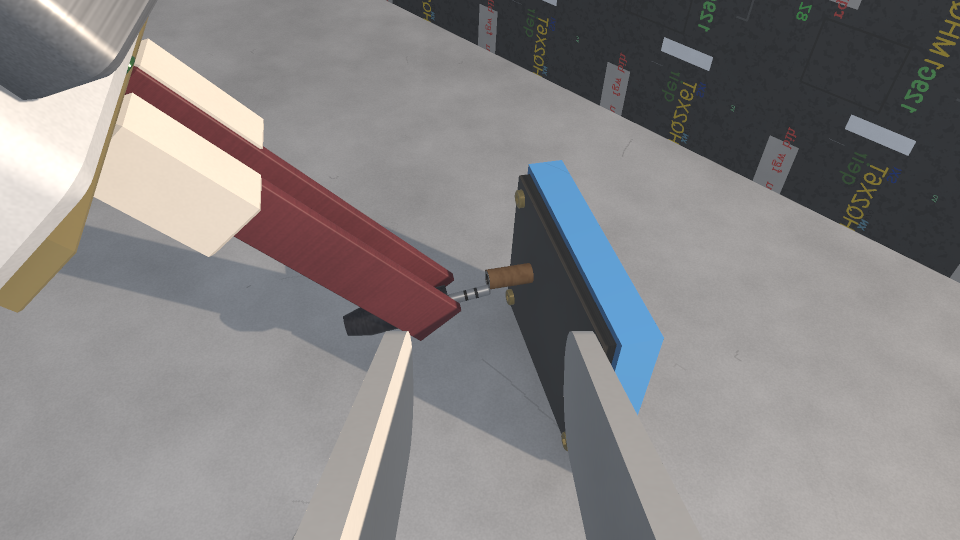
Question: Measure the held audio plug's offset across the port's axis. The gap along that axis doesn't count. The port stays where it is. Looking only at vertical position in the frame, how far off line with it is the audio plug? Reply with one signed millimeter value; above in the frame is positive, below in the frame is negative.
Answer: -3.3 mm

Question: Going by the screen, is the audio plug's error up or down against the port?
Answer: The error is down on the screen.

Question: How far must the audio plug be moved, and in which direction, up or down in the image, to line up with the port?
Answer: 3.3 mm up

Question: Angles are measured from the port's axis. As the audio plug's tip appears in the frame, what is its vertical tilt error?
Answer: Tip tilted up

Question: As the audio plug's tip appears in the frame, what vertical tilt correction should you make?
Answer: Tip tilted down

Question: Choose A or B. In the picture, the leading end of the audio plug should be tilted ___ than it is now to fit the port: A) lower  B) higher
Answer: A

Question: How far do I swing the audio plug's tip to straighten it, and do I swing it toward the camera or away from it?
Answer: 7°, away from the camera

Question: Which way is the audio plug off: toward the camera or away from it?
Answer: Toward the camera, 2.7 mm.

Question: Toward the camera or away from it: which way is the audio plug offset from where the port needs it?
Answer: Toward

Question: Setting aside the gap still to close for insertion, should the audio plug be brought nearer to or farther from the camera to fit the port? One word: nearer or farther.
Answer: farther
